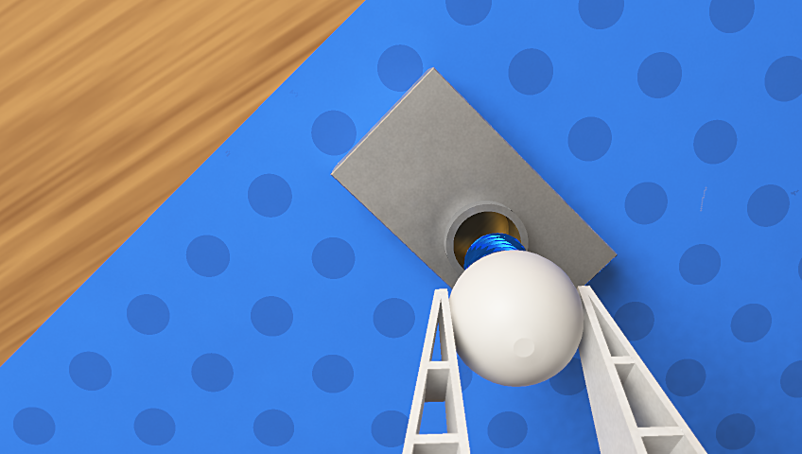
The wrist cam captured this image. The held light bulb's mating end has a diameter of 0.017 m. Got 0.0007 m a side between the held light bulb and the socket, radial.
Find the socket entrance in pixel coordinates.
[487, 244]
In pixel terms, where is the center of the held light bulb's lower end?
[495, 262]
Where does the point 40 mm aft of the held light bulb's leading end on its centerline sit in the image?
[517, 327]
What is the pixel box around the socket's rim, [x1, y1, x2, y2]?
[453, 211, 520, 277]
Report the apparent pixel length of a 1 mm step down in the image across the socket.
3.6
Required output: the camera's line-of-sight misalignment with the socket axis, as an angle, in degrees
16°
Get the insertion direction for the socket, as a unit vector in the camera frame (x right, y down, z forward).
[-0.03, -0.21, 0.98]
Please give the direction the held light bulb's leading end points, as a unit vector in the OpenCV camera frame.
[0.03, -0.27, 0.96]
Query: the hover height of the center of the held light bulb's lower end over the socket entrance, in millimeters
8.5 mm
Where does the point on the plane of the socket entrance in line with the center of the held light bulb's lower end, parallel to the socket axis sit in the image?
[490, 254]
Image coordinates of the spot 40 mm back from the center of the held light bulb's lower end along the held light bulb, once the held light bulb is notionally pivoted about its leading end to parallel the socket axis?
[530, 315]
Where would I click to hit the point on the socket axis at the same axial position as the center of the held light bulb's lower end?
[492, 252]
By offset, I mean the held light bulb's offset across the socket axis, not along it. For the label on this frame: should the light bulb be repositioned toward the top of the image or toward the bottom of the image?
Top
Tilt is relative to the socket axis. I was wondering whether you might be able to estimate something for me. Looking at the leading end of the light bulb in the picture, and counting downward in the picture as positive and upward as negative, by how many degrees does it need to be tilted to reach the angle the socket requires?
+4°
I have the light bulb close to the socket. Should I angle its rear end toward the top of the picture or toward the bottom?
Top
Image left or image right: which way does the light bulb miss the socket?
Image right
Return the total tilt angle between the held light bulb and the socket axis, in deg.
5°
